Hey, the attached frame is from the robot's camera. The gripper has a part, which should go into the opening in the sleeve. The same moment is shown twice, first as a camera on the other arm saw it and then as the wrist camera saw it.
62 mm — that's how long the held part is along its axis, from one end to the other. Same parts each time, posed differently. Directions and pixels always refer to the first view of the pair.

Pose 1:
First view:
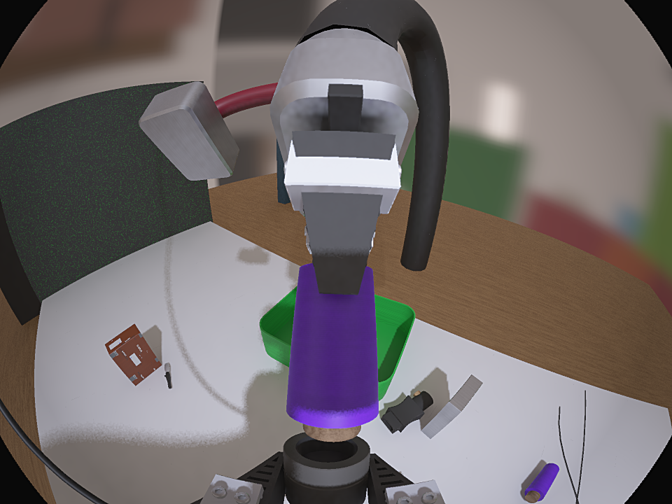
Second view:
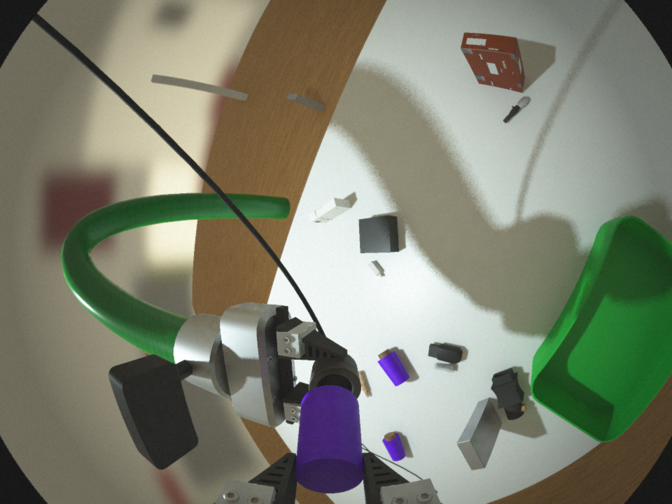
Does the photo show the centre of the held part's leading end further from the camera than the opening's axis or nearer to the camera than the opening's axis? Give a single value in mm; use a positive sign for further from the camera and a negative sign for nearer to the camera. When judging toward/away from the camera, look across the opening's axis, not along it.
-3.2
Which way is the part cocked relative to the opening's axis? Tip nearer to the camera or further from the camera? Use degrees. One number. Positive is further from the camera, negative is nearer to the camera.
0
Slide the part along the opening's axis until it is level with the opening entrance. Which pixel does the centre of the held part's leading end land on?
(331, 450)
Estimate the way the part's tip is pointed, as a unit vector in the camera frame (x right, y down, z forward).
[-0.03, 0.96, -0.29]

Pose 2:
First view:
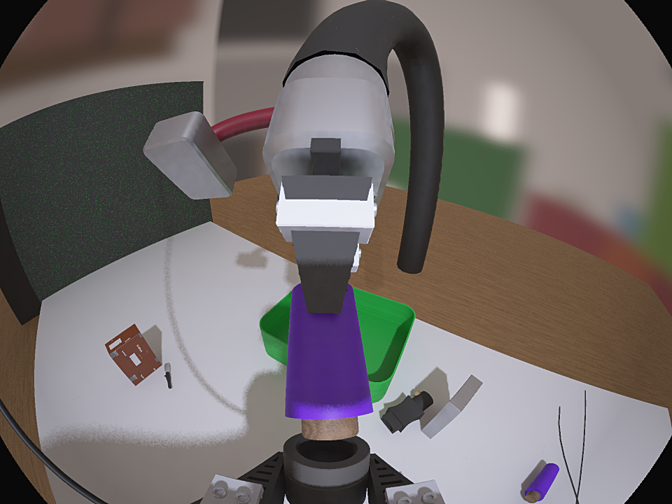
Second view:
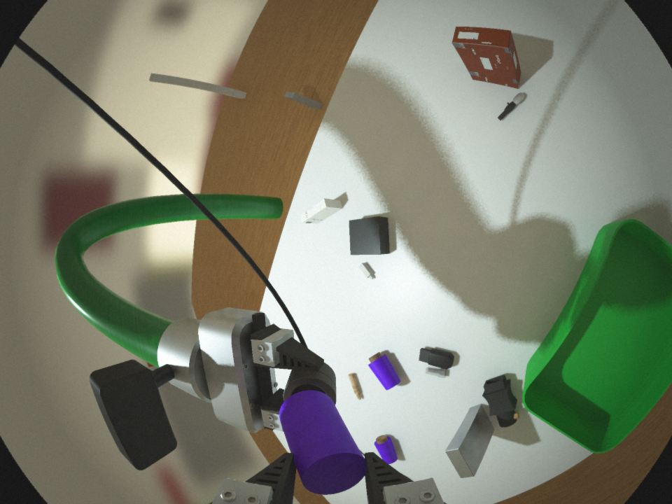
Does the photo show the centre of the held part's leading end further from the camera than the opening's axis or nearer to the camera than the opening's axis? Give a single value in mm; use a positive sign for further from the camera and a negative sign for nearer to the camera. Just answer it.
-2.3
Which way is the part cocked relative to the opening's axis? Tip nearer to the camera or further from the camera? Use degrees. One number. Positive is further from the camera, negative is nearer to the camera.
-18
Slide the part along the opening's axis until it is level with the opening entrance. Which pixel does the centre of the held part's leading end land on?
(330, 449)
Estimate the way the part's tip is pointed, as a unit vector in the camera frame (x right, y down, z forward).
[0.06, 0.83, -0.56]
